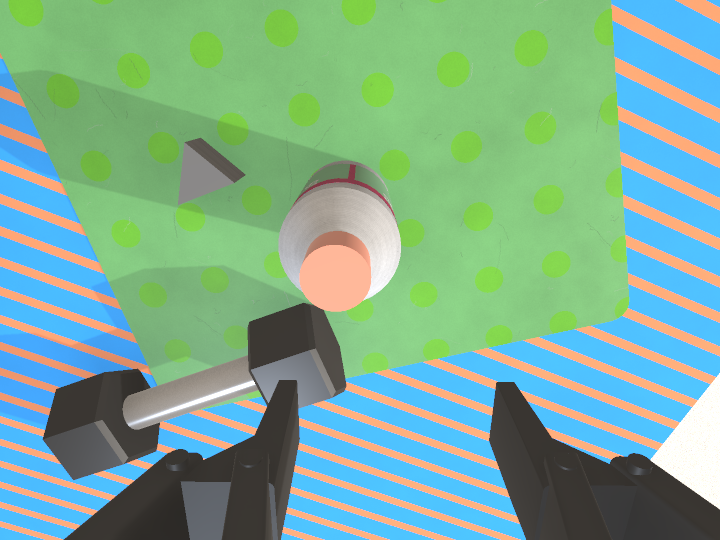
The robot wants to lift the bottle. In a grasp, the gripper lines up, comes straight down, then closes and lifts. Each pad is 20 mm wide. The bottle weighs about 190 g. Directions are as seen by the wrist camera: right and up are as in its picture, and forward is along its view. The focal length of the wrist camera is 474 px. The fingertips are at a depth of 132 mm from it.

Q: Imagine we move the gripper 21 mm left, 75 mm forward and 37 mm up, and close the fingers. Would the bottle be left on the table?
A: No
